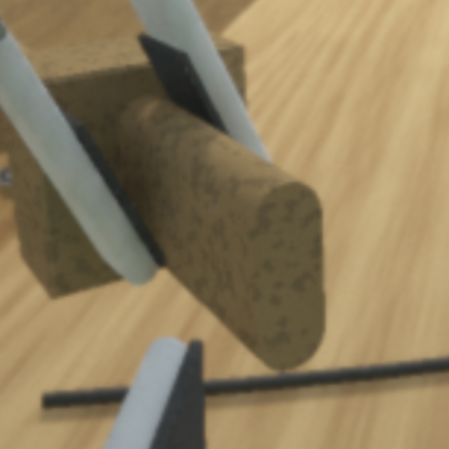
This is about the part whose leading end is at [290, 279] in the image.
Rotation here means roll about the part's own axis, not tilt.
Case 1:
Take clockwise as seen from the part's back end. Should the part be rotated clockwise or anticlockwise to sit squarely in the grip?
clockwise
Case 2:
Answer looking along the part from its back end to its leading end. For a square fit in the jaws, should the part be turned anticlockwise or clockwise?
clockwise
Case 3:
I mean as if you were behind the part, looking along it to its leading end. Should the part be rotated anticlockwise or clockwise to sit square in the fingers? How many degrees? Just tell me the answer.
25 degrees clockwise
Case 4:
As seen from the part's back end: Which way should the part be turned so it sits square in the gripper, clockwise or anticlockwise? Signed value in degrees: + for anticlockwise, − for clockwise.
-25
